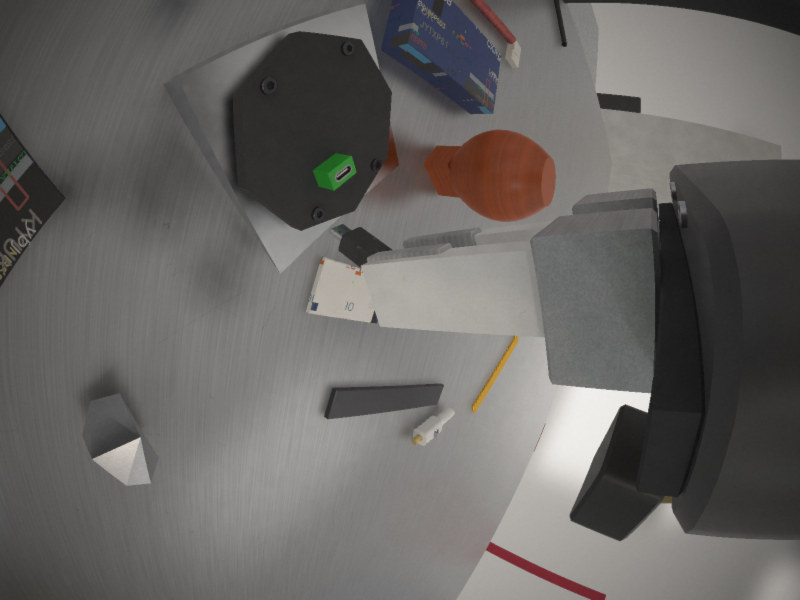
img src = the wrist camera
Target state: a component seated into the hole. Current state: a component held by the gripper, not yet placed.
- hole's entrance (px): (343, 173)
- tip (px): (336, 228)
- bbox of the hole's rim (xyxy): [336, 165, 350, 180]
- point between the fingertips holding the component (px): (400, 279)
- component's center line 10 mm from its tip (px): (354, 242)
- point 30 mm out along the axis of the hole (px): (404, 187)
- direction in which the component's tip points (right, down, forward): [-0.77, -0.60, 0.22]
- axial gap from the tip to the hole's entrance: 7.7 mm
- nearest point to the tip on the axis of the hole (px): (357, 176)
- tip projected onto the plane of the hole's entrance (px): (322, 223)
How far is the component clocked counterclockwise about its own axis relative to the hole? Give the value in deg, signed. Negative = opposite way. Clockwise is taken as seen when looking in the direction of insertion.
-23
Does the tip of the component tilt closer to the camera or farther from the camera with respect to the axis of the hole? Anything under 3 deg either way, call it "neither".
closer
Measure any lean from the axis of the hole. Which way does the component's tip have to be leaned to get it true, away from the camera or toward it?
Away
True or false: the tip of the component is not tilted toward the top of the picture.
False
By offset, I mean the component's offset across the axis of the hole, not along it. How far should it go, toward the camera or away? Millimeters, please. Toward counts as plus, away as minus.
-3.2 mm
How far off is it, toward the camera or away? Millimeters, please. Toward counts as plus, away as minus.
+3.2 mm
